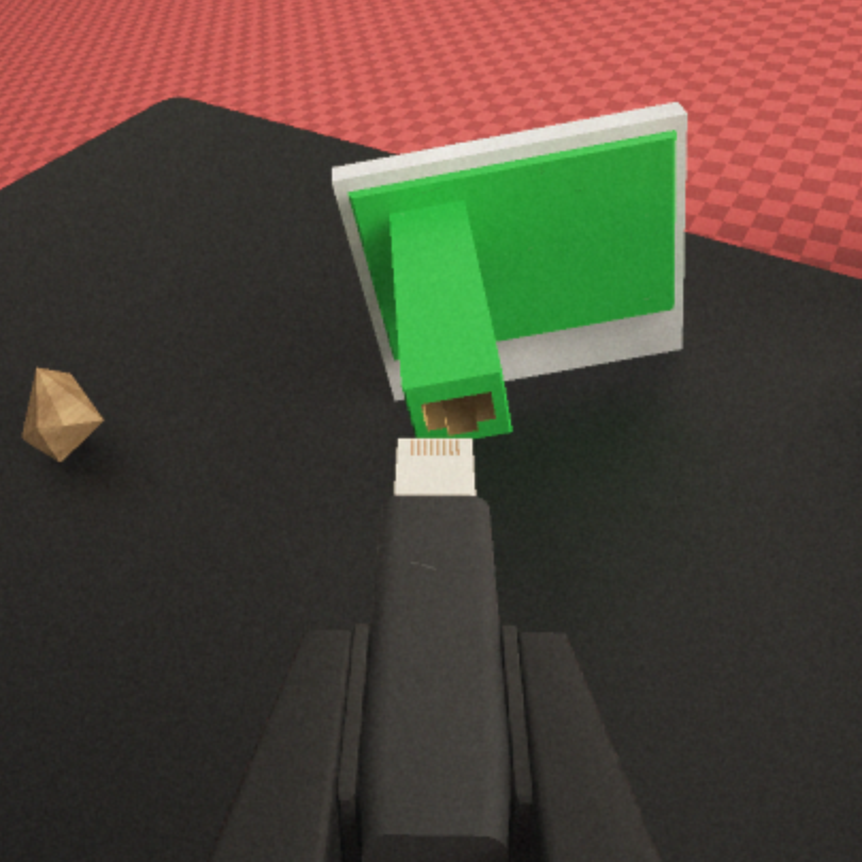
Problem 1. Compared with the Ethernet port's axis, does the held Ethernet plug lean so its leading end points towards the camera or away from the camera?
Away
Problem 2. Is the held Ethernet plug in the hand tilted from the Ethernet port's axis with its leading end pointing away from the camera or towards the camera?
Away
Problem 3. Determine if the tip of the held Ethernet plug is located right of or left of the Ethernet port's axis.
Left
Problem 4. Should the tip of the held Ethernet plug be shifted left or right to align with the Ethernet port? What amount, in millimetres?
4.7 mm right
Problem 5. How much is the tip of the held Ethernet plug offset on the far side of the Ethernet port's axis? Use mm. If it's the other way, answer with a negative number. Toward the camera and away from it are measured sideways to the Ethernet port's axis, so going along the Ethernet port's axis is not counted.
0.2
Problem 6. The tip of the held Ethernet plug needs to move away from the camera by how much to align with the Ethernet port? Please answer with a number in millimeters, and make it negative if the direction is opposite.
-0.2
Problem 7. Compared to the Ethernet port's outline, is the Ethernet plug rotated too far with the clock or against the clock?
with
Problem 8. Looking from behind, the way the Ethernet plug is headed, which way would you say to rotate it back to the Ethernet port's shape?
Counterclockwise.
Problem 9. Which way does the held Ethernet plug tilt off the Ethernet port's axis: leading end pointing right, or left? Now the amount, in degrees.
4.3° right
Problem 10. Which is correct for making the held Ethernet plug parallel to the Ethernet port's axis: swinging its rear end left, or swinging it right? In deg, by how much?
4.3° right
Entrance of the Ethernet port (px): [458, 411]
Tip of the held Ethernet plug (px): [434, 453]
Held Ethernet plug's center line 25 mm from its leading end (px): [434, 594]
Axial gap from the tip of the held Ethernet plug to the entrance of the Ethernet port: 7.4 mm
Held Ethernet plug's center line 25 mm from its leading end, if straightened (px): [452, 613]
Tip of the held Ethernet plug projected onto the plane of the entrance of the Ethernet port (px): [430, 416]
